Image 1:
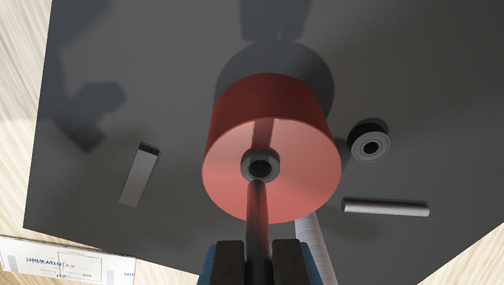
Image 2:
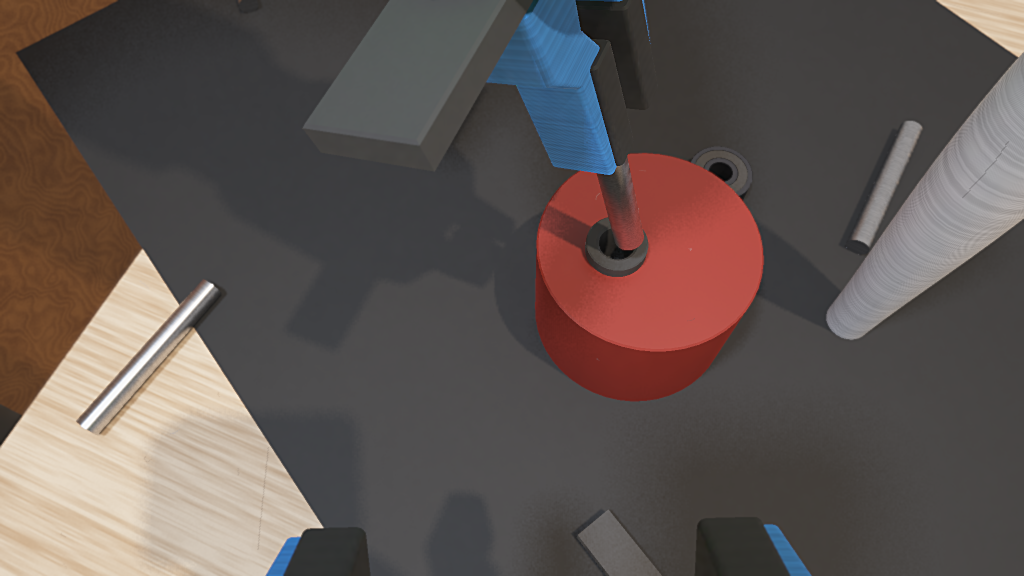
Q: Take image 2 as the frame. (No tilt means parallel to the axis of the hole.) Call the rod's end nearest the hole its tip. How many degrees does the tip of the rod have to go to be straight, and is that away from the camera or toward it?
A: 2°, away from the camera
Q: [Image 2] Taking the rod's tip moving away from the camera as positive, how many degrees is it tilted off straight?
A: -2°
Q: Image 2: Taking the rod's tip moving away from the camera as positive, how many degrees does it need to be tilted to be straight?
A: 2°
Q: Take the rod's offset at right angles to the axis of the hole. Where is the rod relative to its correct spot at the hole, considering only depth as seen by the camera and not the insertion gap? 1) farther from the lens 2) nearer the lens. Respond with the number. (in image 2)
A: 2
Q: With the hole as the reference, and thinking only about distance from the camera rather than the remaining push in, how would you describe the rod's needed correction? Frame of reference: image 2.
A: Further from the camera
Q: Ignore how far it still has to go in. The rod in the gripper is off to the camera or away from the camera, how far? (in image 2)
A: To the camera, 2.4 mm.
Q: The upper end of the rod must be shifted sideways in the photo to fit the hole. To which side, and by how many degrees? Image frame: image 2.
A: Right, 15°
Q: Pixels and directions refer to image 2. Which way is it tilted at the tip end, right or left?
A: right
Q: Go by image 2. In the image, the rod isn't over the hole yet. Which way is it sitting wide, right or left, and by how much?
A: Right, 3.0 mm
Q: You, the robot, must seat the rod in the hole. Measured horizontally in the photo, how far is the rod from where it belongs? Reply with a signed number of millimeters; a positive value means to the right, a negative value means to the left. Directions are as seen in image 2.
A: +3.0 mm
